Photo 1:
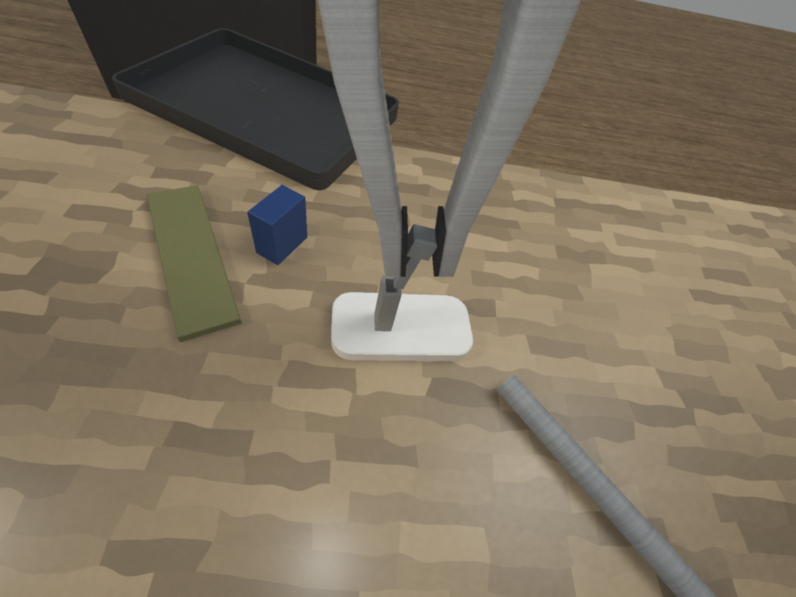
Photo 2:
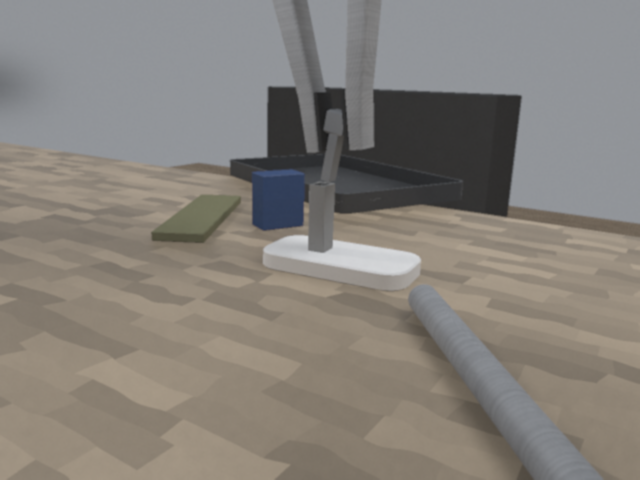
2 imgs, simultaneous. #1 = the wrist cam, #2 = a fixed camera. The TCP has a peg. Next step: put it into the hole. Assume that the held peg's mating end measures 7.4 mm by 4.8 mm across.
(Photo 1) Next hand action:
Swing the peg's rear end 10 deg to the left and 2 deg nearer to the camera, pivoting on its tip. Twist it 3 deg anticlockwise, as seen from its rear end. Shift the peg 2.9 mm to the left and 1.1 mm nearer to the camera. Then slide it straight in.

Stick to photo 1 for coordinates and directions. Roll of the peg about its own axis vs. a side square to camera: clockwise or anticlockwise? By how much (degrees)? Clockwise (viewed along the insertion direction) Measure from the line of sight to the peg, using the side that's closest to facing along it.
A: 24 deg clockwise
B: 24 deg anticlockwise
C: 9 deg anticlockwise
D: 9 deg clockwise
B
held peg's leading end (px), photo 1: (398, 282)
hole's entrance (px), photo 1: (391, 285)
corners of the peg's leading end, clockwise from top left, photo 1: (393, 275), (402, 277), (403, 289), (393, 287)
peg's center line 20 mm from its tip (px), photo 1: (412, 257)
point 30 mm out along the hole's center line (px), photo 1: (401, 245)
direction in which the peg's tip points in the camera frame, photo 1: [-0.31, 0.55, 0.78]
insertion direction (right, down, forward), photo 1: [-0.14, 0.56, 0.81]
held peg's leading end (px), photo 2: (328, 179)
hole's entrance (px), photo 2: (322, 184)
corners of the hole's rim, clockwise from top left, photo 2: (313, 184), (320, 182), (330, 183), (323, 185)
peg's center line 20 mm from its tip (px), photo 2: (335, 142)
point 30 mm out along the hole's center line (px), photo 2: (324, 125)
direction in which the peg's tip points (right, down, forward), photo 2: [-0.18, 0.92, 0.34]
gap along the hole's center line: 2.4 mm
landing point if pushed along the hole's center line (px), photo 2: (327, 184)
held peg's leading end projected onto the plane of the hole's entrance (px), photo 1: (397, 285)

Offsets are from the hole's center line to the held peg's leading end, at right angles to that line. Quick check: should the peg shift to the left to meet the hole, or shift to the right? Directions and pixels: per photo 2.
It should shift to the left.

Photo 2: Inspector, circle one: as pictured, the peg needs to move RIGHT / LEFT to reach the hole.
Left
